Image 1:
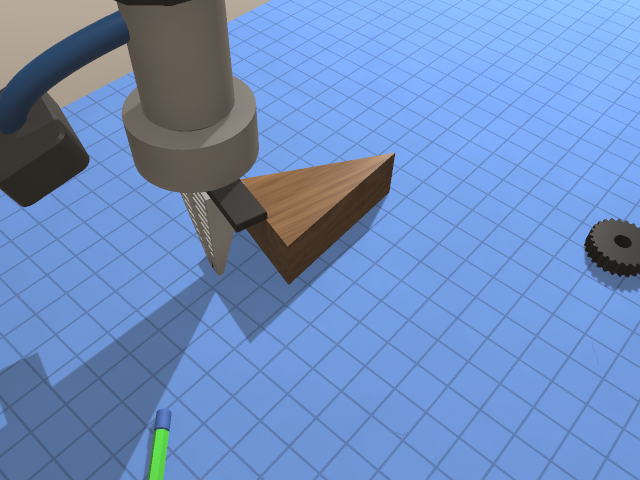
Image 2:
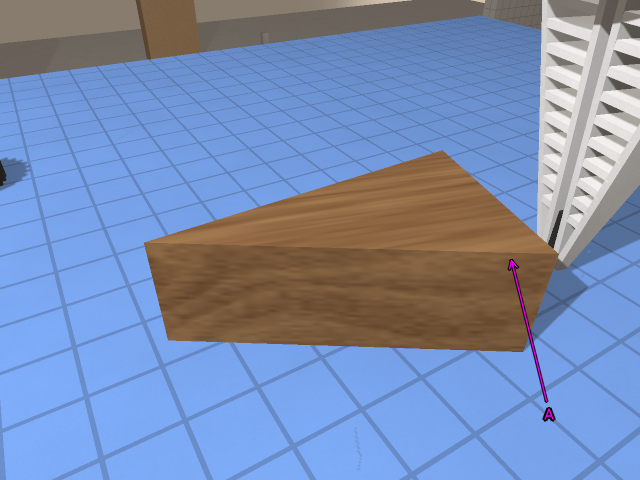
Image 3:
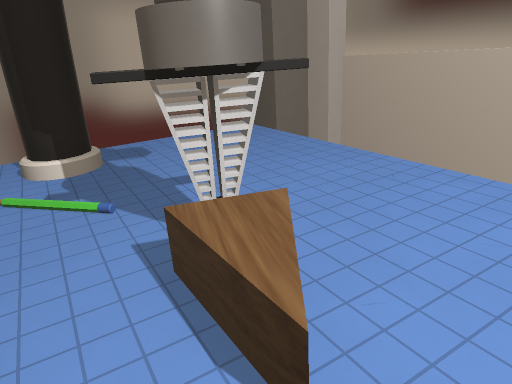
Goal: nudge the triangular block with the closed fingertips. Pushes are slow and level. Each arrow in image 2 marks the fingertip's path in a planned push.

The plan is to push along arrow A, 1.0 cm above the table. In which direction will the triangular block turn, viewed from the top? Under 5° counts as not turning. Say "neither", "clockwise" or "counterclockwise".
counterclockwise
